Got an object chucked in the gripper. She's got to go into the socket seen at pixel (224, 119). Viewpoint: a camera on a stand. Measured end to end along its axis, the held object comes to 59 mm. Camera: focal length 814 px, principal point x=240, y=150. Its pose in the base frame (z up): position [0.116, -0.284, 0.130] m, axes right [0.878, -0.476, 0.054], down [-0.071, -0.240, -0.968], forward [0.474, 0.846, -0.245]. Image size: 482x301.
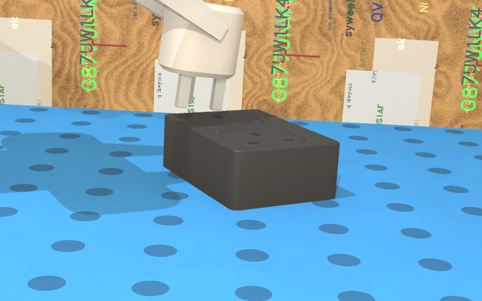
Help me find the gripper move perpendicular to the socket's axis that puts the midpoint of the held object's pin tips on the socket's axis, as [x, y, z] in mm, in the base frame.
[17.7, -7.8, 0.0]
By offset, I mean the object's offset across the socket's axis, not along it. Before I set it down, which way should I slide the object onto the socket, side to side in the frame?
Right
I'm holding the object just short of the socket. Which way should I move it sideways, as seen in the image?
Right.
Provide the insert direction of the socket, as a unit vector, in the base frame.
[0.00, 0.00, -1.00]
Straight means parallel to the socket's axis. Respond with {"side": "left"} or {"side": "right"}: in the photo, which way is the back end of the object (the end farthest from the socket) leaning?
{"side": "right"}
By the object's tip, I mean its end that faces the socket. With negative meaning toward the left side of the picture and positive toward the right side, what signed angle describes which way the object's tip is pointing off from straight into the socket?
-5.8°
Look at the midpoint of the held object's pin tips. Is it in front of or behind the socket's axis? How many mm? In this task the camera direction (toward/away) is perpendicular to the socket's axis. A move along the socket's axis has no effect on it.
Can't tell exactly from this view: probably between 8.0 mm in front and 4.0 mm behind. A closer look or another angle would help.
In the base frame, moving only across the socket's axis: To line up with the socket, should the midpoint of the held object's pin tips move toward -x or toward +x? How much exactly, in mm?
17.7 mm +x
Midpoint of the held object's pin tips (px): x=191, y=105
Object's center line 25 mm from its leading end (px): x=197, y=62
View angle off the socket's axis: 78.0 degrees
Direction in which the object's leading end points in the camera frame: [-0.15, 0.97, 0.19]
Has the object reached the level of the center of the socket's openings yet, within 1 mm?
No
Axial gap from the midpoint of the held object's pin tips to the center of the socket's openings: 7.7 mm
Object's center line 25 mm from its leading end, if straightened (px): x=193, y=62
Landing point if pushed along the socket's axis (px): x=190, y=118
